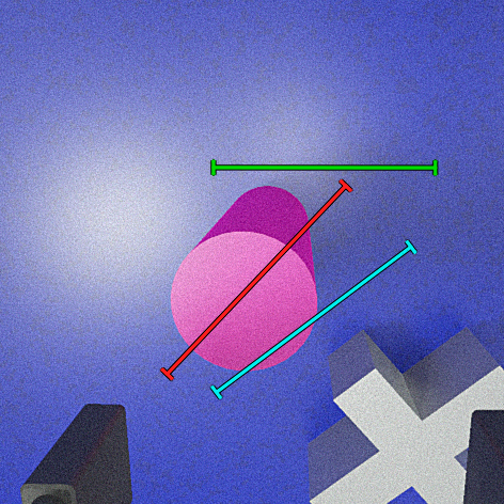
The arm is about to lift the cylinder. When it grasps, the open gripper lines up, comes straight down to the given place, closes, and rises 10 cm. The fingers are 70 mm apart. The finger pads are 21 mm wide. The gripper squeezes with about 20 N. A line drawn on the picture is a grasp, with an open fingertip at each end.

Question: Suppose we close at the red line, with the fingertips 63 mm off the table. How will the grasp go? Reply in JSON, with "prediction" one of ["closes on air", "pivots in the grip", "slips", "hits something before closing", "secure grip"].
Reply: {"prediction": "secure grip"}
